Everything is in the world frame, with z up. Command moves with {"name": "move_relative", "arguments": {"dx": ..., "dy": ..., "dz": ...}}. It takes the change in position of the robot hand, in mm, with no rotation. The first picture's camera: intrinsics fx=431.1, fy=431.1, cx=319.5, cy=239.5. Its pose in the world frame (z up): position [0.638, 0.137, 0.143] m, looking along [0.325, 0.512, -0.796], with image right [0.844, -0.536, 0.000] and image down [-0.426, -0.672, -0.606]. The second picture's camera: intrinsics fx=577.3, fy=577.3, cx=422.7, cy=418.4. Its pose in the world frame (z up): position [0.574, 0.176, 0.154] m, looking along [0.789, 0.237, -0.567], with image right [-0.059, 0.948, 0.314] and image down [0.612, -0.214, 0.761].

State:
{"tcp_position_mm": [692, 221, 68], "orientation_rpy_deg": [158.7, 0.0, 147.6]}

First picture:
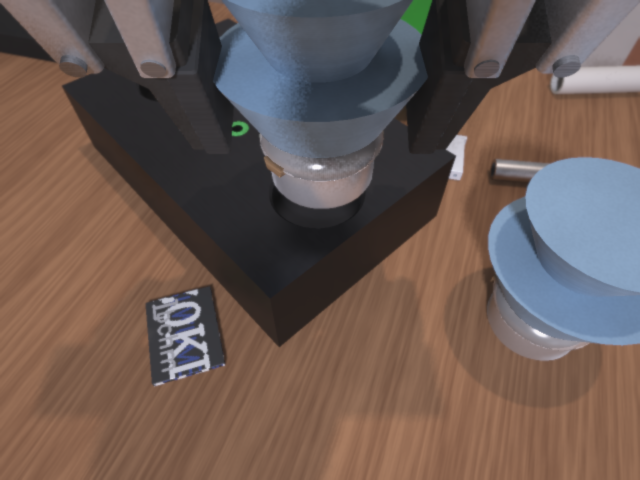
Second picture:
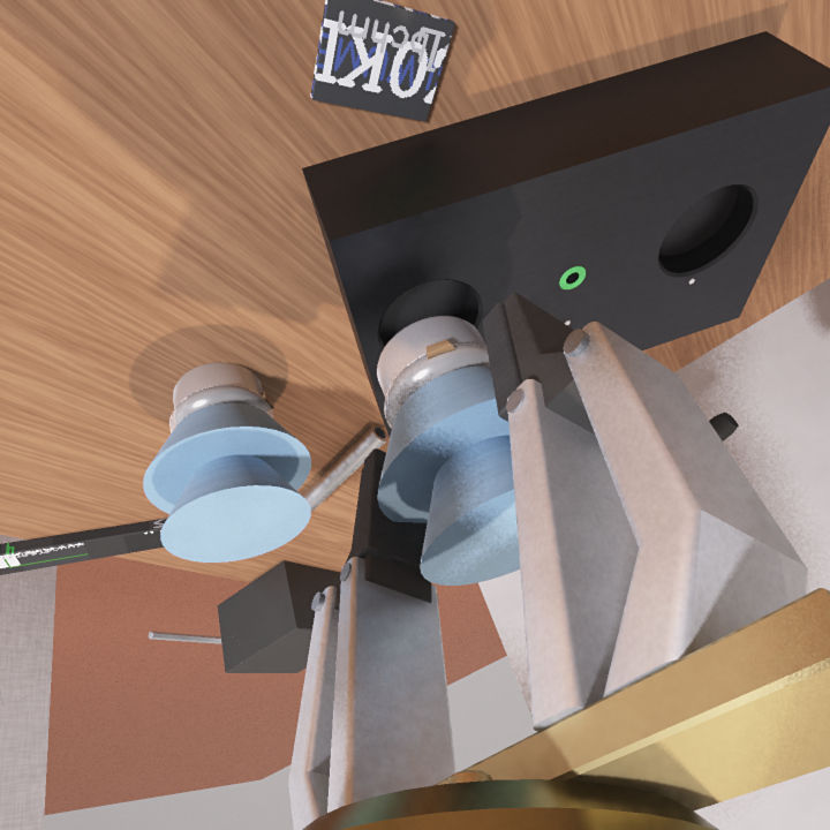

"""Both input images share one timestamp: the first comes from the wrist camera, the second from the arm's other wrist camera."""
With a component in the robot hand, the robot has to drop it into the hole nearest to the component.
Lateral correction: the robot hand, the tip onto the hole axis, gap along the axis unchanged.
{"name": "move_relative", "arguments": {"dx": 2, "dy": 6, "dz": 0}}
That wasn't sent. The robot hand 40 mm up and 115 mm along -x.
{"name": "move_relative", "arguments": {"dx": -115, "dy": 0, "dz": 40}}
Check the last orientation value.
[158.7, 0.0, 147.6]
